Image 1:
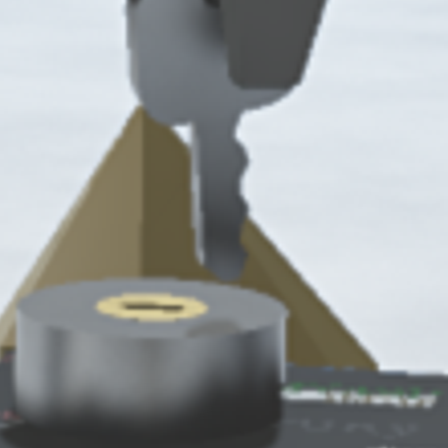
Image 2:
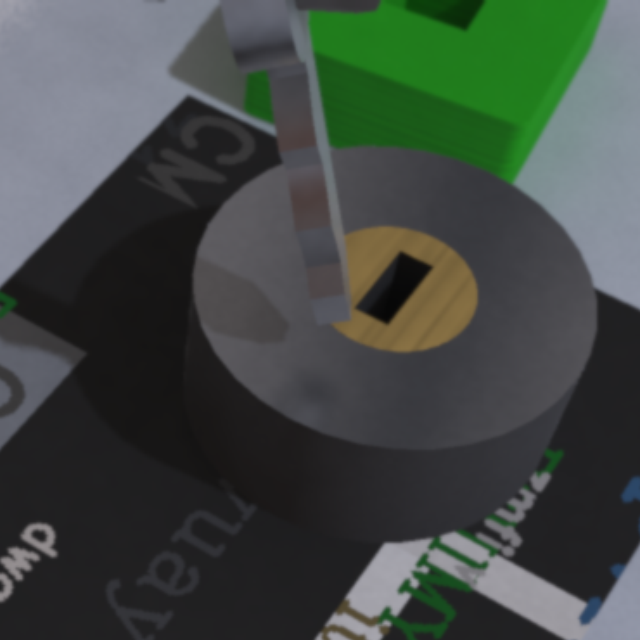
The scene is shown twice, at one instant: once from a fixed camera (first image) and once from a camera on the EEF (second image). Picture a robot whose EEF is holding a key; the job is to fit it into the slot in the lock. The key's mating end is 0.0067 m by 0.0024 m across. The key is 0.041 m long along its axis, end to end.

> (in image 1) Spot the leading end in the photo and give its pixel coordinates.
[228, 275]
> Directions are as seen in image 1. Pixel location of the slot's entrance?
[151, 307]
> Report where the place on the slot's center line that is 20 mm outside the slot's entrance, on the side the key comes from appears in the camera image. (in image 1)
[155, 136]
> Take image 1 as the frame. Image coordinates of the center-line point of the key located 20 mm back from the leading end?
[220, 124]
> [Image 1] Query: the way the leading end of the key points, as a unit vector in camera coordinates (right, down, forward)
[-0.01, 0.86, 0.52]
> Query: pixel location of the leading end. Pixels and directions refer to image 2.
[334, 314]
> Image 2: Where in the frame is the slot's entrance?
[394, 287]
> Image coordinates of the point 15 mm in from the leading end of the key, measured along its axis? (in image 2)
[299, 124]
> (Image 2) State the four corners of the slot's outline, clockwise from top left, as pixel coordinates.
[400, 250], [433, 267], [387, 325], [353, 308]
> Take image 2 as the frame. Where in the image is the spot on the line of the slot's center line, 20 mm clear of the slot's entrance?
[453, 67]
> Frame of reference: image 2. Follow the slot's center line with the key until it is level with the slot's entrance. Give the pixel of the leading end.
[325, 355]
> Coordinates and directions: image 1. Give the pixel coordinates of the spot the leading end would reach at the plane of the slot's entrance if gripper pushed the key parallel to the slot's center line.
[227, 313]
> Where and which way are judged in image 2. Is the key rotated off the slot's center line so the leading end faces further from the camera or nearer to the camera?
Nearer
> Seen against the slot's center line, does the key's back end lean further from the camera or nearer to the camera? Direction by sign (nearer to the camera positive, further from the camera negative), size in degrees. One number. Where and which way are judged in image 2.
-8
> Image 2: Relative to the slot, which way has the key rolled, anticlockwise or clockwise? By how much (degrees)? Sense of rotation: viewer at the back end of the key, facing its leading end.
29° anticlockwise
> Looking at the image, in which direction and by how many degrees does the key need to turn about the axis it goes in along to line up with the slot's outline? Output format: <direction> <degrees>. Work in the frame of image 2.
clockwise 29
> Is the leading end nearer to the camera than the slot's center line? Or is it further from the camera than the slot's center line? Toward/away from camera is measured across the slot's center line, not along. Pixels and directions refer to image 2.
Nearer
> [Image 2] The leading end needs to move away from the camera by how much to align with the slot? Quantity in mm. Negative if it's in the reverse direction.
8.1
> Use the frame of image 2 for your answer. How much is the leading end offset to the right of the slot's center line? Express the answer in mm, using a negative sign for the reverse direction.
-3.8
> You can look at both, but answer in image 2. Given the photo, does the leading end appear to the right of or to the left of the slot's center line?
Left
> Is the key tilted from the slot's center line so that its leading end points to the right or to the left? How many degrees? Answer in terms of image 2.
19° right
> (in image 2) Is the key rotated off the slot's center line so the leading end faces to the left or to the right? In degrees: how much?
19° right
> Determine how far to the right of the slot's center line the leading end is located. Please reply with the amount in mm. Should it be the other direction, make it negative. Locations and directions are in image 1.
8.6
